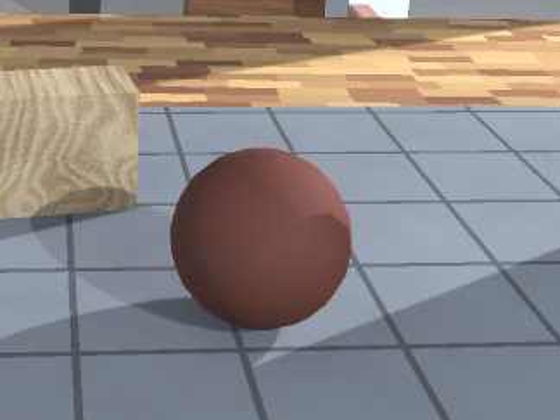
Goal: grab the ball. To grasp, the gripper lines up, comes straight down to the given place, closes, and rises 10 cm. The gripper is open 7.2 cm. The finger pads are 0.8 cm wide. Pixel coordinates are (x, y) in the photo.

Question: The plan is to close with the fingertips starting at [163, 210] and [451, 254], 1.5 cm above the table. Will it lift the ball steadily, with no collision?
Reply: No.
